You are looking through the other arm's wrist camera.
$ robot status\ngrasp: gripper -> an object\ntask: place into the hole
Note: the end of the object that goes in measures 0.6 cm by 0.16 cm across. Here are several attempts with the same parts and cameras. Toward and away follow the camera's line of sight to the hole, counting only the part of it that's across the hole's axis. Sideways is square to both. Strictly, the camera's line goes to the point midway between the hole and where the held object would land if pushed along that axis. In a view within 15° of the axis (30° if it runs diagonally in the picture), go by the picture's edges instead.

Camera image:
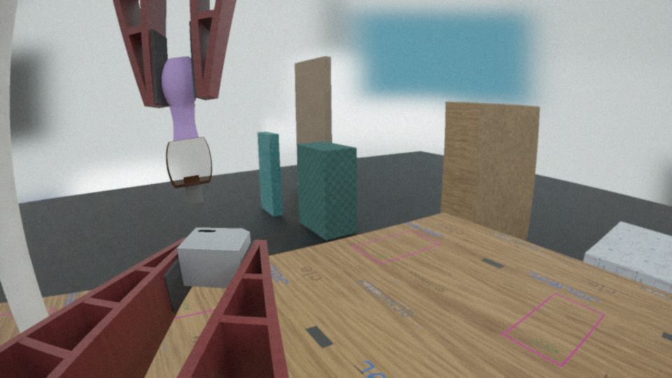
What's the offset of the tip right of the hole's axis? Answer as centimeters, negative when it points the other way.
-0.3
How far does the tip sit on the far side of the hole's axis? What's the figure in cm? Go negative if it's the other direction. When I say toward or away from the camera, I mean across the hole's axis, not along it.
1.2
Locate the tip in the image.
(195, 202)
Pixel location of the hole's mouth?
(206, 230)
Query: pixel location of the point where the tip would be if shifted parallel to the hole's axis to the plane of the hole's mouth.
(197, 220)

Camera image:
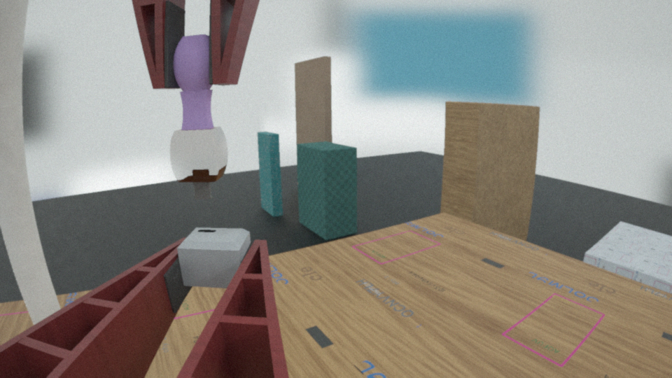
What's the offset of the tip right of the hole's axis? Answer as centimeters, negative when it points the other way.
0.0
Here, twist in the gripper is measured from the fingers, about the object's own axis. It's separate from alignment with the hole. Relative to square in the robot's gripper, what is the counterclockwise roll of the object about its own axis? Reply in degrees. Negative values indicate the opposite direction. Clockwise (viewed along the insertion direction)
-1
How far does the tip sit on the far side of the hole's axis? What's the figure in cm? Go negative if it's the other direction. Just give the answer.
0.0
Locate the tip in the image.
(203, 198)
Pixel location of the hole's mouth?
(206, 230)
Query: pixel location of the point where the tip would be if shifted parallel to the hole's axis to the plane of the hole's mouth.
(206, 231)

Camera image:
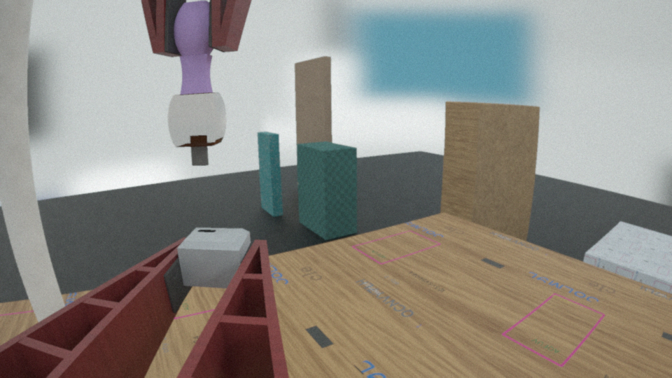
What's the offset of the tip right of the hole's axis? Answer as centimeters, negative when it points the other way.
0.0
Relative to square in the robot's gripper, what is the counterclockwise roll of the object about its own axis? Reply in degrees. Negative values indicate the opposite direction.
0
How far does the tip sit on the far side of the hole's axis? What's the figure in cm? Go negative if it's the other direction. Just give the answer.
0.0
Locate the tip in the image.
(200, 165)
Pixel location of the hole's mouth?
(206, 230)
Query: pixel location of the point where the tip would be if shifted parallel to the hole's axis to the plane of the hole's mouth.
(206, 230)

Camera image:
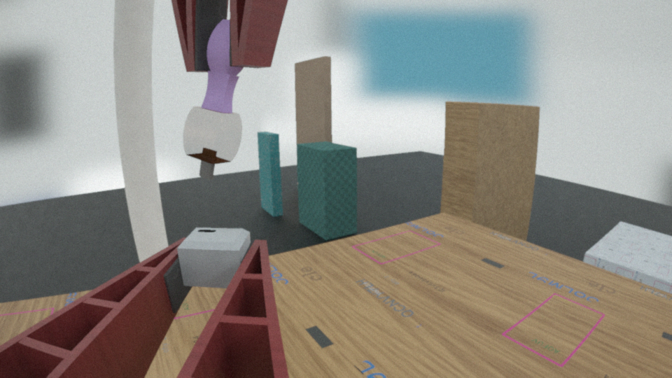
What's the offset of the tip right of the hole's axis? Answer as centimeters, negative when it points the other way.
0.2
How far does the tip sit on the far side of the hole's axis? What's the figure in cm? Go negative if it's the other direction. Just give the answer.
0.4
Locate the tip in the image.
(205, 177)
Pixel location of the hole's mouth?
(206, 230)
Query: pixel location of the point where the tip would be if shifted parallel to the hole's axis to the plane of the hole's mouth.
(210, 226)
